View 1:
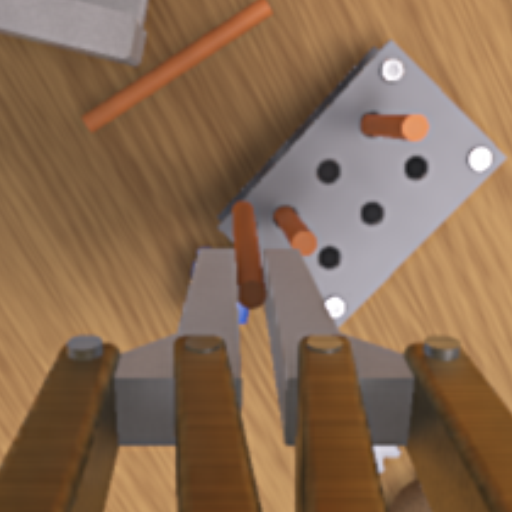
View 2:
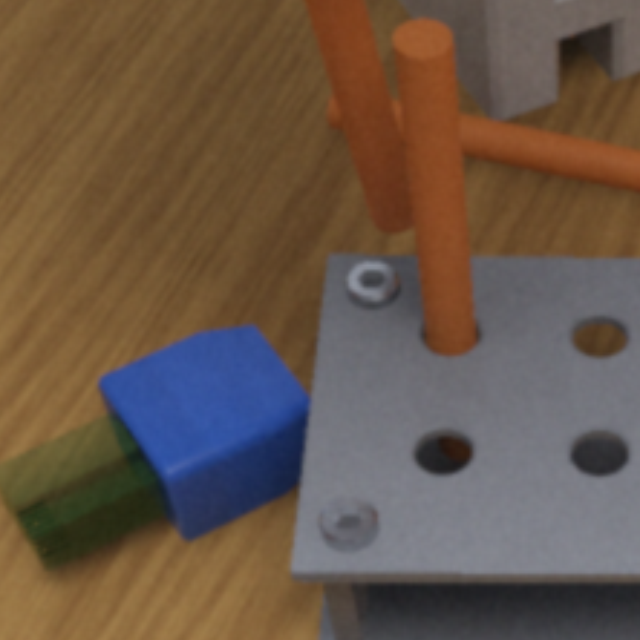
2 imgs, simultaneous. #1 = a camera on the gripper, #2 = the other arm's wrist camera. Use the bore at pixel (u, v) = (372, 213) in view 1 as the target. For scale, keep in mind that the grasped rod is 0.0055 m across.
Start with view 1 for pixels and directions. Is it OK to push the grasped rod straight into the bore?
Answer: Not yet. Tilt the grasped rod's back end 7° up in the image, pivoting on its tip. Move the grasped rod 35 mm right and 2 mm down in the image. Then slide it straight in.
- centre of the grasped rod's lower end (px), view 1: (242, 210)
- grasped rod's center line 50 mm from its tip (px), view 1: (249, 275)
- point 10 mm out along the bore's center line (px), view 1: (380, 218)
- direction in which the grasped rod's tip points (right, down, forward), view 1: [0.00, -0.35, 0.94]
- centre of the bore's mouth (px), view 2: (599, 450)
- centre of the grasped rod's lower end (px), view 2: (396, 214)
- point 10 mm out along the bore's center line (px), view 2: (599, 391)
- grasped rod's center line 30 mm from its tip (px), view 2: (336, 8)
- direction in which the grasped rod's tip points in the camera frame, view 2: [0.05, 0.50, 0.87]
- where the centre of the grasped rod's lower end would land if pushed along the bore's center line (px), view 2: (402, 262)
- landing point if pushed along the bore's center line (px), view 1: (241, 207)
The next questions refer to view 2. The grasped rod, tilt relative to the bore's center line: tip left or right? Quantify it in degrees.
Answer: right, 6°
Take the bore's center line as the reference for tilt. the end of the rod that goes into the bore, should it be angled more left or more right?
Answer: left
